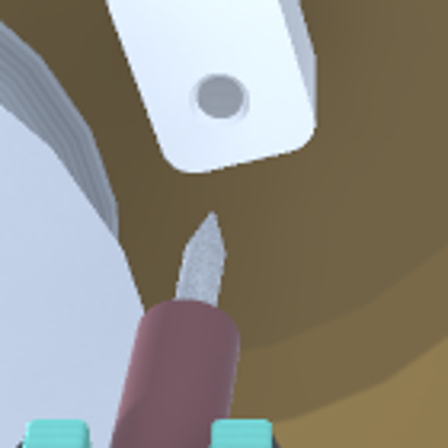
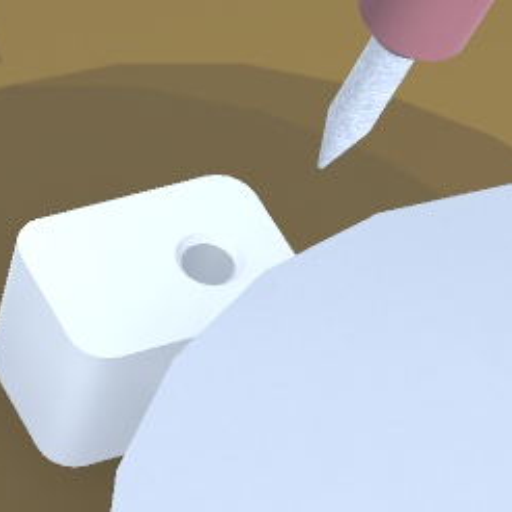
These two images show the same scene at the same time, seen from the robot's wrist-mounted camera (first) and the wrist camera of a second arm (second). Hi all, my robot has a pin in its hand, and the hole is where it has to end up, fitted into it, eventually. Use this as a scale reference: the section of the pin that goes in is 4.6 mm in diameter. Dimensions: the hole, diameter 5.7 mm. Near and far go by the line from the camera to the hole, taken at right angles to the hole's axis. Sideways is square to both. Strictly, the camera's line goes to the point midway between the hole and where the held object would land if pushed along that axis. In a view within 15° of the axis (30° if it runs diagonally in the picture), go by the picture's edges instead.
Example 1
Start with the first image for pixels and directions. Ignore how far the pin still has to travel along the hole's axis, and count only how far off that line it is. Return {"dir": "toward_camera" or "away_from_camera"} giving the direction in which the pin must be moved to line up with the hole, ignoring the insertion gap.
{"dir": "toward_camera"}
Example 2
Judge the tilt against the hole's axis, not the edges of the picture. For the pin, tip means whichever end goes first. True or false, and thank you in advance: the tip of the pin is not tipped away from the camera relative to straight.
True
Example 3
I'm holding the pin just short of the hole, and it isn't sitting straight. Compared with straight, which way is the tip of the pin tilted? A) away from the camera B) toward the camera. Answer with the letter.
B
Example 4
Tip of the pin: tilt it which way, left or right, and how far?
2° to the left
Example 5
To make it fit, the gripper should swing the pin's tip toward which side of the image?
Left
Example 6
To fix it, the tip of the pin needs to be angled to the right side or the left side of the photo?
It needs to be angled to the left side.
